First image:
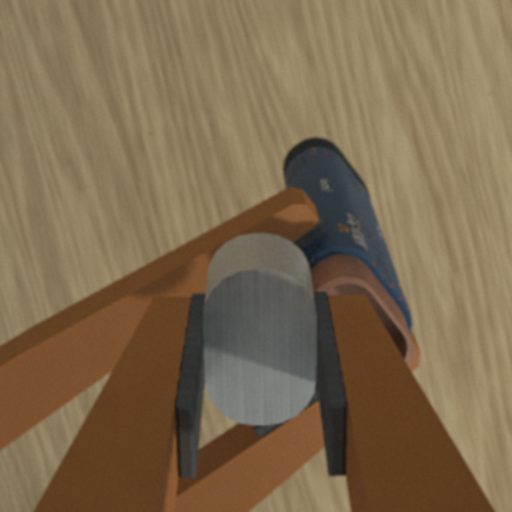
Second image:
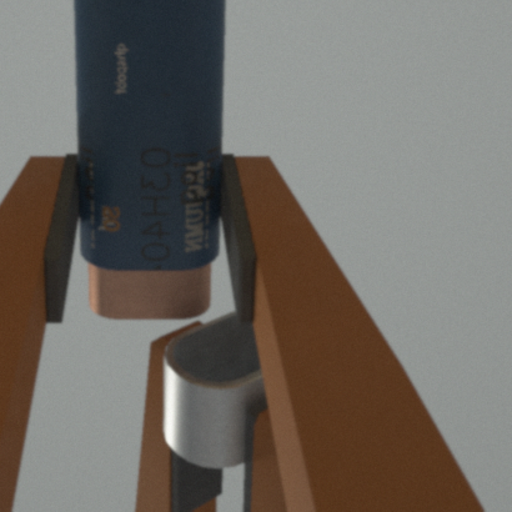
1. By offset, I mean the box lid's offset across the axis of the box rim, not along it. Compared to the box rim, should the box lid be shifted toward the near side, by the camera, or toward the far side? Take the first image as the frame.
Toward the far side, 8.1 mm.
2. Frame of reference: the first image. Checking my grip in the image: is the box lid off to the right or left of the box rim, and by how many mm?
Left, 16.7 mm
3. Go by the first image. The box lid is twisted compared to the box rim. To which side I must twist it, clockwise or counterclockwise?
Counterclockwise
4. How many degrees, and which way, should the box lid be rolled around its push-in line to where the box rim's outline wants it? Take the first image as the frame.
36° counterclockwise.
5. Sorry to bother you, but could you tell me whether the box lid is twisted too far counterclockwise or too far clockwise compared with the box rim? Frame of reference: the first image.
Clockwise
